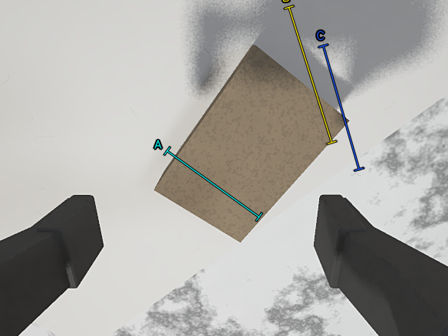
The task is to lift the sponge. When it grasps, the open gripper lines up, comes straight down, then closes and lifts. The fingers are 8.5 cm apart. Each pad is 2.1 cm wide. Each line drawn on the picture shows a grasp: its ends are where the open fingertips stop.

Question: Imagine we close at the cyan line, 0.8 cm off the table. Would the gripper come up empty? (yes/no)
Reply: no
